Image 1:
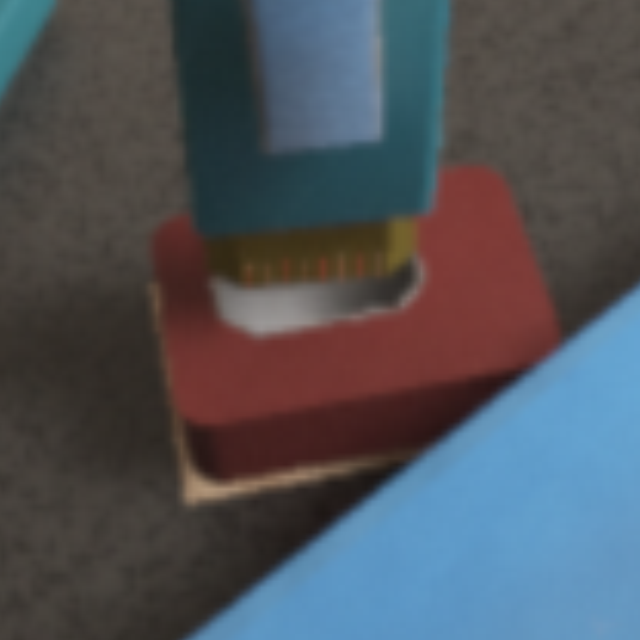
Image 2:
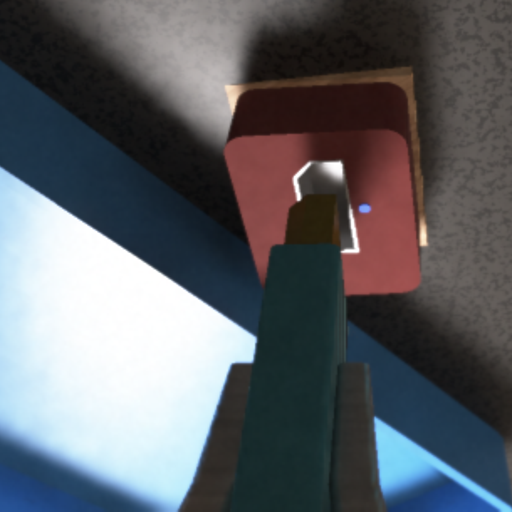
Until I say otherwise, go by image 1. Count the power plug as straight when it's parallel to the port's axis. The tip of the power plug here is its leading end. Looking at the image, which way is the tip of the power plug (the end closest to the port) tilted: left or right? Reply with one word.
left

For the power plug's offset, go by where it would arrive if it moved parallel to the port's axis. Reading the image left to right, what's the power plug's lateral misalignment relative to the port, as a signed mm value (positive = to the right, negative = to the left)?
-0.9 mm

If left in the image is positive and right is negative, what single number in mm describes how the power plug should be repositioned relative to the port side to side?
-0.9 mm

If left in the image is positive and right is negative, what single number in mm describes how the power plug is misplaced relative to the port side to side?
+0.9 mm

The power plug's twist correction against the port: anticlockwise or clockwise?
The twist correction is anticlockwise.

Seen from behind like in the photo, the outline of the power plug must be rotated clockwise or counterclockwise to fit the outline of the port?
counterclockwise

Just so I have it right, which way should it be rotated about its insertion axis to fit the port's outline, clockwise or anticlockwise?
Anticlockwise

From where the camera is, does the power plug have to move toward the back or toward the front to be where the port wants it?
back

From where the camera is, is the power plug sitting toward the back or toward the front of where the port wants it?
front
